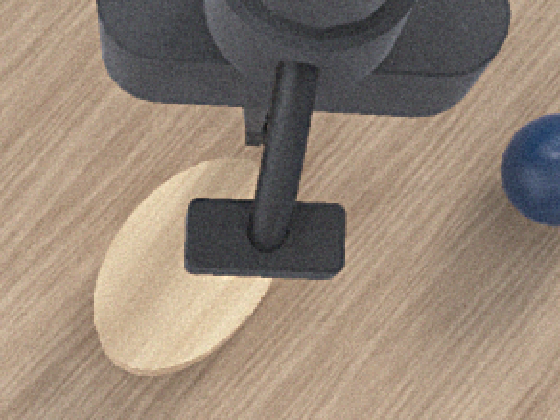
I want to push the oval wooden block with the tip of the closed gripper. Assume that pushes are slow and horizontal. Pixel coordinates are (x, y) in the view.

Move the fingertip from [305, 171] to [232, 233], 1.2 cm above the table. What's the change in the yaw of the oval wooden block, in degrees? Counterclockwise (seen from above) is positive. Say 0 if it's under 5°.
0
